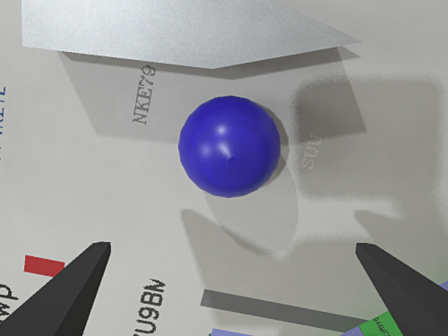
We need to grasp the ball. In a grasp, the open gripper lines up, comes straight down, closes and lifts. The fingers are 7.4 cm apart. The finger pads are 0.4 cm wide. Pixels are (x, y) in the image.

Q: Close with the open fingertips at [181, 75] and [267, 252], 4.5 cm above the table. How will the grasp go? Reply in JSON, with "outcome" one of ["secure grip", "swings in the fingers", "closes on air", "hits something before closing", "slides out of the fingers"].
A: {"outcome": "closes on air"}
